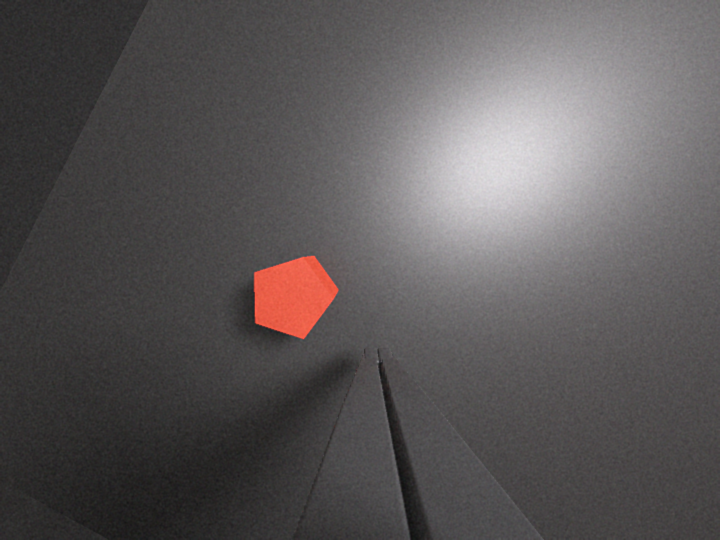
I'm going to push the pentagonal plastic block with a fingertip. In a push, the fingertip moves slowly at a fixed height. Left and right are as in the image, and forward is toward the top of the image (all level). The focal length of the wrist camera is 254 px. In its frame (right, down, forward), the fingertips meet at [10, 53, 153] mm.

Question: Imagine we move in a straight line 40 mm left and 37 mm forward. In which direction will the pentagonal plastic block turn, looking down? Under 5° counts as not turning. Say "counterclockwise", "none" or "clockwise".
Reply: counterclockwise
